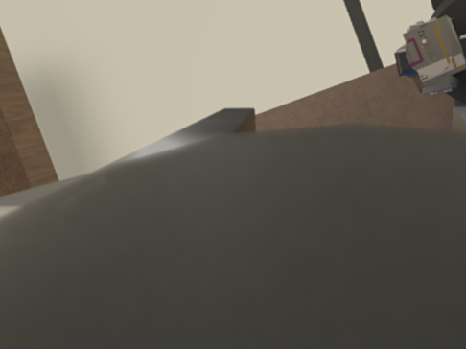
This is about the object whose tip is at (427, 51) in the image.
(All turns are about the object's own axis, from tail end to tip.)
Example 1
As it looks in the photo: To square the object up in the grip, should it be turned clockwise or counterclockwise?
Clockwise

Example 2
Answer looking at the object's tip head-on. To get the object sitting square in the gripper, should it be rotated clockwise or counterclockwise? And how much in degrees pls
Clockwise, 11°

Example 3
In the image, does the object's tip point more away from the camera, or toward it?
Toward
